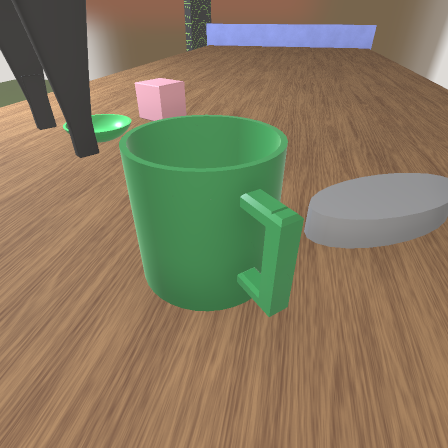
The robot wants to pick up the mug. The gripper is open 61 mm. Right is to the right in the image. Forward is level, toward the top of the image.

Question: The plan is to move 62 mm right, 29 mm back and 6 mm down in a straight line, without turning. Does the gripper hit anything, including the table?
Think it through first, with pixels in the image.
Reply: Path of the gripper's tip: (65, 139) to (157, 167)
Height above the table: 77 mm to 71 mm
After 18 mm, a finger hits the mug at (121, 138).
Answer: Yes.
